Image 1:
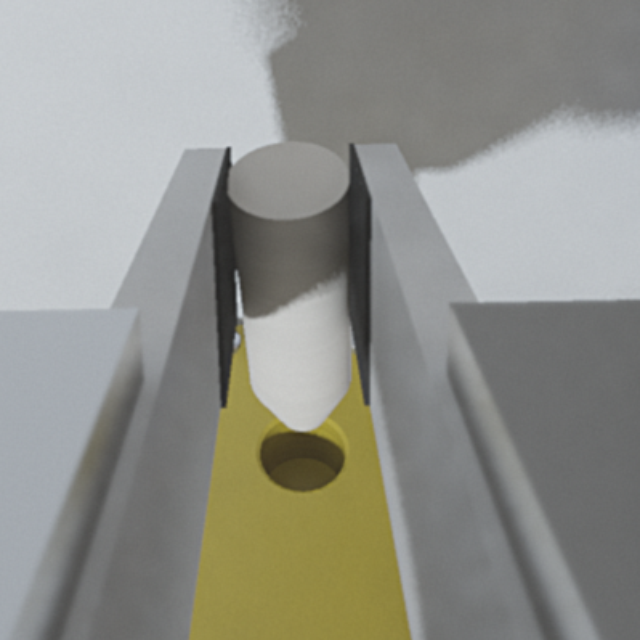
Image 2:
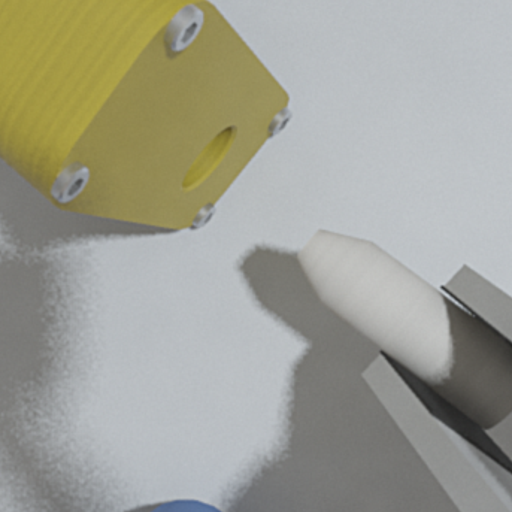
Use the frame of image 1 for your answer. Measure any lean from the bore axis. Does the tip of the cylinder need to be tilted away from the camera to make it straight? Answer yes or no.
yes

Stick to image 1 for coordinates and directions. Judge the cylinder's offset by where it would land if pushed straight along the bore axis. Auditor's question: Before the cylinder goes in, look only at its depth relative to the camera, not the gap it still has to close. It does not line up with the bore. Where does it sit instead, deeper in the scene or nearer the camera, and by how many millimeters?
Nearer the camera, 10.8 mm

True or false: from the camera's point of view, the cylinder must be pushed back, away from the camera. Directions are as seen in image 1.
True

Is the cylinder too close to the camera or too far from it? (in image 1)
Too close

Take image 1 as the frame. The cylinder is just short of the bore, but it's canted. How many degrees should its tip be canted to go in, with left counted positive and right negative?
+2°
